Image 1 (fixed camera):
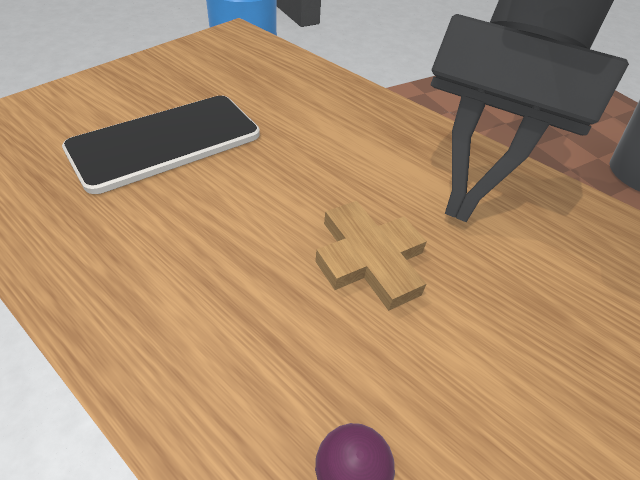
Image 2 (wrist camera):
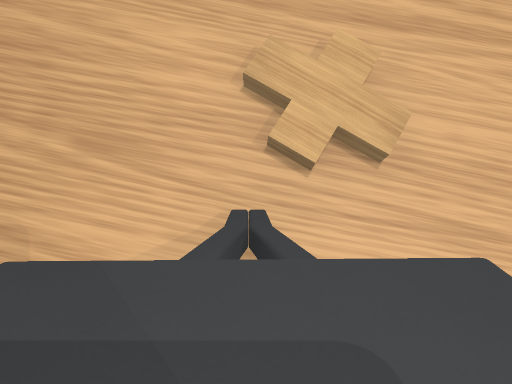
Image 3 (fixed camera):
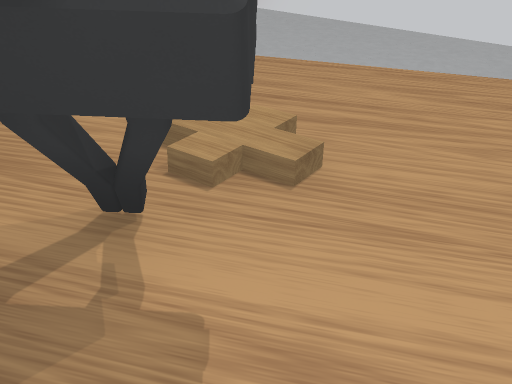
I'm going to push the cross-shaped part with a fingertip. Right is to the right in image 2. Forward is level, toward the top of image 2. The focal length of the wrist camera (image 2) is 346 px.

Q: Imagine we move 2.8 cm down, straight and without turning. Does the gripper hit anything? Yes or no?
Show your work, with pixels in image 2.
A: Path of the gripper's tip: (248, 221) to (248, 228)
Height above the table: 0.7 cm to -2.1 cm
After 0.4 cm, a finger hits the table at (251, 233).
Answer: Yes

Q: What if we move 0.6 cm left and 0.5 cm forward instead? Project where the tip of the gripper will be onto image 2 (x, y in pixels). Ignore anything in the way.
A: (235, 210)

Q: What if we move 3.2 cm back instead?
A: (247, 294)
